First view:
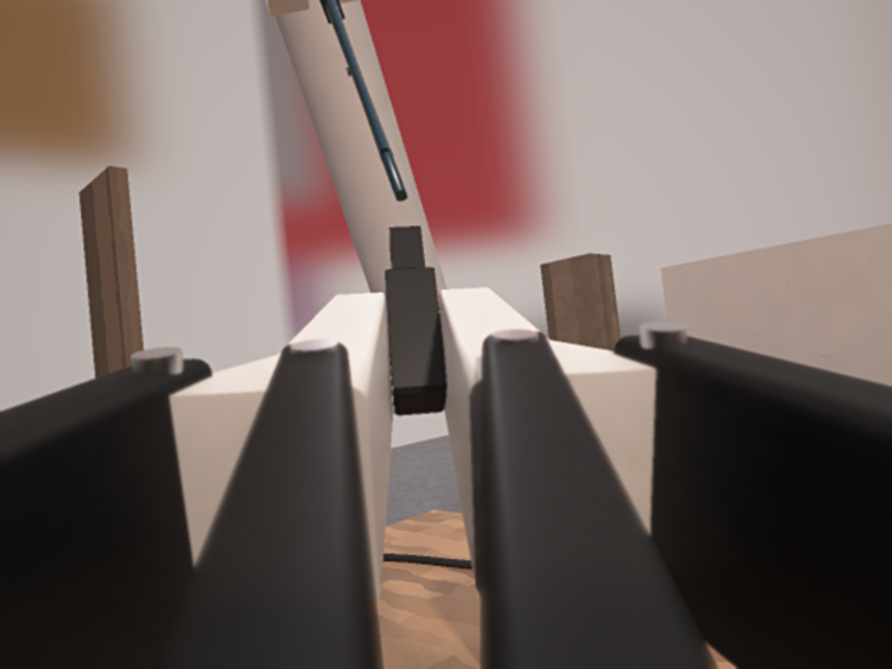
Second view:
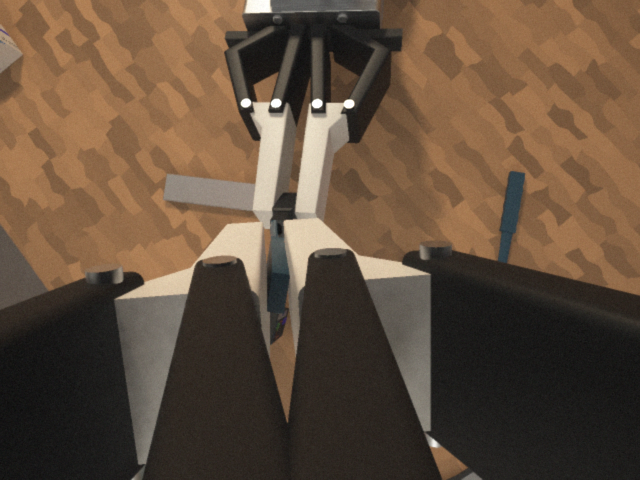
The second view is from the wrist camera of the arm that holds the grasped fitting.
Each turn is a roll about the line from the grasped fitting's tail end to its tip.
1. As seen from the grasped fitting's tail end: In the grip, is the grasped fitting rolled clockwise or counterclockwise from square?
clockwise

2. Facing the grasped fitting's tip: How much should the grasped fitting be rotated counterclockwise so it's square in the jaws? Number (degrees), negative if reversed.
-13

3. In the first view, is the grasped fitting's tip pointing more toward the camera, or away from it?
toward

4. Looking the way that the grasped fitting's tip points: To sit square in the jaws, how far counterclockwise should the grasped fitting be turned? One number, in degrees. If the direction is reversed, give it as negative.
13
